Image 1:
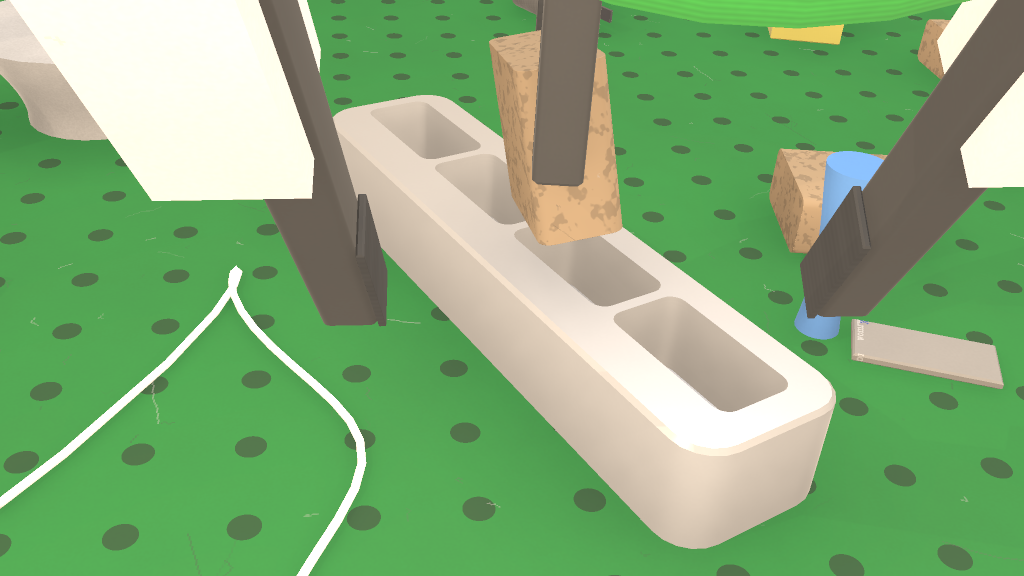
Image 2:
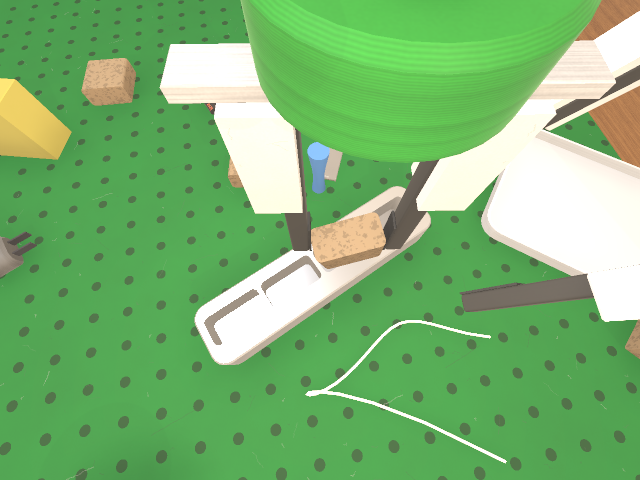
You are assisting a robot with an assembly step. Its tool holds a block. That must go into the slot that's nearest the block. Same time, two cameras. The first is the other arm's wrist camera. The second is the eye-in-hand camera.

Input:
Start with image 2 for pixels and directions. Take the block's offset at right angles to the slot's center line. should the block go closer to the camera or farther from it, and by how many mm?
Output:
farther from the camera, 6.0 mm
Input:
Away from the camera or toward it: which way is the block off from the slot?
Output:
toward
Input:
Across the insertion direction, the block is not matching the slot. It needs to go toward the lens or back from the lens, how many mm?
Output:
Back from the lens, 6.0 mm.
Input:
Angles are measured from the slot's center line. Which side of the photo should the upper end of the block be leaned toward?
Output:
The right.
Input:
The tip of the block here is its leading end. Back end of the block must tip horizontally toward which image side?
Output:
Right
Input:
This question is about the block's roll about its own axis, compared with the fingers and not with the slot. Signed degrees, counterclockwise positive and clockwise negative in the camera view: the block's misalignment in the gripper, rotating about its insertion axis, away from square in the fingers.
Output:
12.8°
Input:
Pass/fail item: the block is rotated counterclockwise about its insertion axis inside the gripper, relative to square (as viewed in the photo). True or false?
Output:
True
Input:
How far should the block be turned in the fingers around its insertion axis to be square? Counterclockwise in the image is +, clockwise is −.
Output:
-12.8°
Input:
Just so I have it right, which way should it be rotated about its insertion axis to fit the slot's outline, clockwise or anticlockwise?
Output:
Anticlockwise
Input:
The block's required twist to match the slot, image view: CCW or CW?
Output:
CCW
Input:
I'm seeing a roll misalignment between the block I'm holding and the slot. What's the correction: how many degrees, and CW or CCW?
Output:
21.3° CCW
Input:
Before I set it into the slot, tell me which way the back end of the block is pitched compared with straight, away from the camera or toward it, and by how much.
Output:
Toward the camera by 12.8°
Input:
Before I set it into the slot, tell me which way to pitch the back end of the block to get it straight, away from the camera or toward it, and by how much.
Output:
Away from the camera by 12.8°
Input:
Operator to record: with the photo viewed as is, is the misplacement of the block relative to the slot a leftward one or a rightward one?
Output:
Rightward
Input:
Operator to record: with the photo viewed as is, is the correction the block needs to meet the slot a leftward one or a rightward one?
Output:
Leftward
